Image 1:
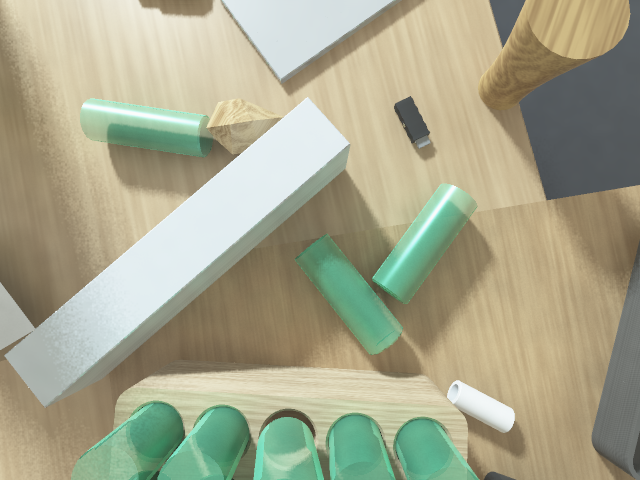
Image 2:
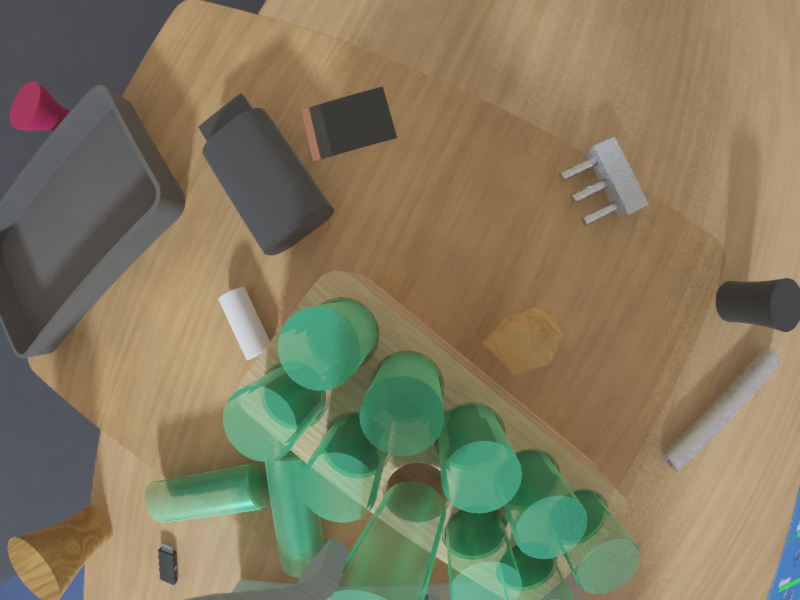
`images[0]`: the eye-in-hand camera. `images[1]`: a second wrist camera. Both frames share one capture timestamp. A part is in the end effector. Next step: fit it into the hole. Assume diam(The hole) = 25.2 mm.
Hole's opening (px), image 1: (288, 439)
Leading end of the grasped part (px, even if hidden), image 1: (285, 446)
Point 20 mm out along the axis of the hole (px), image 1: (283, 463)
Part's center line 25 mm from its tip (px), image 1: (287, 476)
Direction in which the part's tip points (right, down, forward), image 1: [-0.12, 0.13, 0.98]
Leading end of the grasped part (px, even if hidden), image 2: (413, 509)
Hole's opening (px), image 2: (417, 492)
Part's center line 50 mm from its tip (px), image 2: (381, 585)
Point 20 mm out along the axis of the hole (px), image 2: (416, 517)
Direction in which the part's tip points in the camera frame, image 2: [0.20, 0.00, 0.98]
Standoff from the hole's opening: 10.5 mm
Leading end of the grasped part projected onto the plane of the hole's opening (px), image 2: (414, 496)
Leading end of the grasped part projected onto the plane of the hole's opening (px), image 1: (288, 434)

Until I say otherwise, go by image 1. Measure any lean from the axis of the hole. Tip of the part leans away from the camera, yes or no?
Yes

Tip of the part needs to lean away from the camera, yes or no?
No

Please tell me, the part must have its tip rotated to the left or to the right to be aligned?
To the right.

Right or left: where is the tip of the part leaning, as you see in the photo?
left

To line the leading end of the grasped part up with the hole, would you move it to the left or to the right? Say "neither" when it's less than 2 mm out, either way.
neither

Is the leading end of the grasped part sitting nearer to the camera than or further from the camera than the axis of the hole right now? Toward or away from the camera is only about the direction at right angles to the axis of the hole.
Nearer

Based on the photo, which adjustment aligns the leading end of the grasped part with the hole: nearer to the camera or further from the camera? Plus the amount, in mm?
Further, 2.2 mm

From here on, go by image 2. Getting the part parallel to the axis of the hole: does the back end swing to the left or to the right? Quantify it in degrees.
Right, 8.6 degrees
